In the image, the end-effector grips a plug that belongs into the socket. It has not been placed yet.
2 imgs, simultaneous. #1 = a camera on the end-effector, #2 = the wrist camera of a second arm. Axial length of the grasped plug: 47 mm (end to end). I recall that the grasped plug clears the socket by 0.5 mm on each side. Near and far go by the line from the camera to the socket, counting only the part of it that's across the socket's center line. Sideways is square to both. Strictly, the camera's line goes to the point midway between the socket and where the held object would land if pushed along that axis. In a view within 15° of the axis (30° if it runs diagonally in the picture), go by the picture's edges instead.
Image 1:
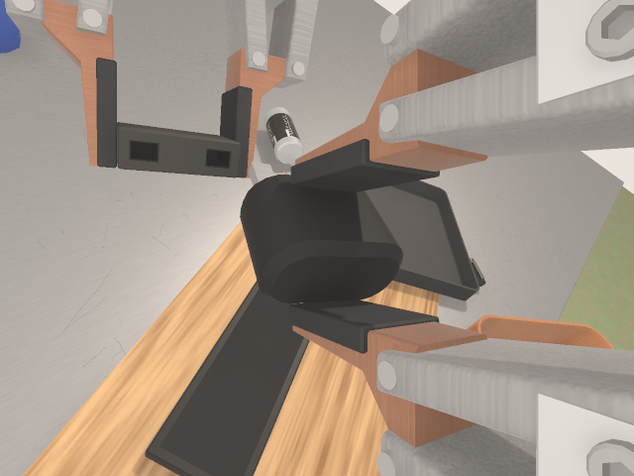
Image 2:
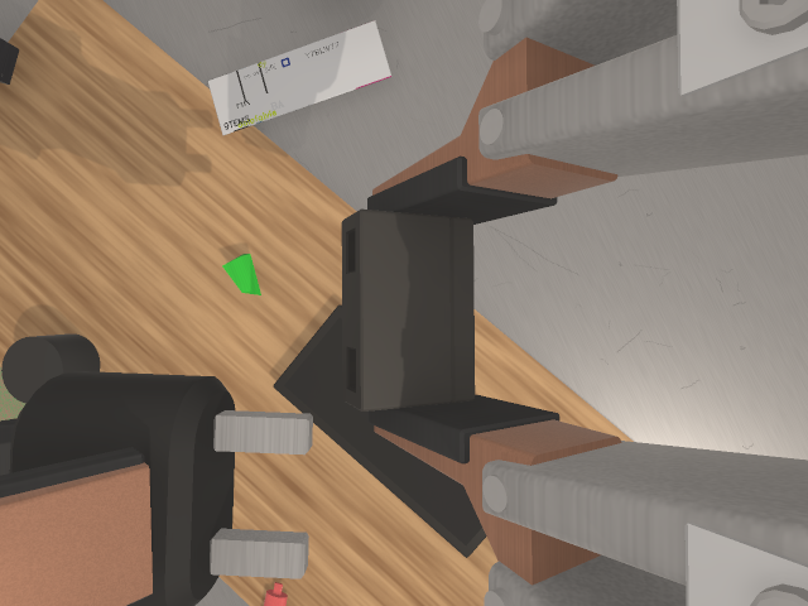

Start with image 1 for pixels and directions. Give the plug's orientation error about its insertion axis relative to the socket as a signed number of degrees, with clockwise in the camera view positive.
2°

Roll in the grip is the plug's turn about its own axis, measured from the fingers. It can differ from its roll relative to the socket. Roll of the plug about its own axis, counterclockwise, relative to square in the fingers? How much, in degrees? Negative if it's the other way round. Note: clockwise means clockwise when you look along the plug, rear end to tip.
-2

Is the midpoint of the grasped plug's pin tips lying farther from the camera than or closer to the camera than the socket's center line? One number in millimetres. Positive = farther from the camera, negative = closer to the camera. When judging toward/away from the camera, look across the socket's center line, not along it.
30.8
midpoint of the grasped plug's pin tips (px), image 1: [289, 171]
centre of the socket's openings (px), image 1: [183, 155]
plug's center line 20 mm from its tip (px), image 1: [307, 210]
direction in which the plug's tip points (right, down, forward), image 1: [-0.31, -0.71, 0.64]
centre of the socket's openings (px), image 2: [350, 310]
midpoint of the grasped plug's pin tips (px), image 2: [308, 494]
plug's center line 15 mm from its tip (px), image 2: [226, 490]
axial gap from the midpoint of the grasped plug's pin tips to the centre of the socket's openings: 7.8 mm
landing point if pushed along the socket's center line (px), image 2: [350, 487]
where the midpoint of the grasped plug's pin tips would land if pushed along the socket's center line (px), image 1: [281, 167]

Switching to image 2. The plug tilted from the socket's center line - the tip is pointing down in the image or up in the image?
down
